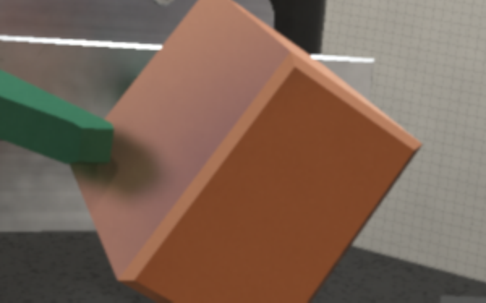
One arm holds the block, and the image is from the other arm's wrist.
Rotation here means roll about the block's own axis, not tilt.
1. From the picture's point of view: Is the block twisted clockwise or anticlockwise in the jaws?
clockwise
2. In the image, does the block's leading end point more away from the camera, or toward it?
toward
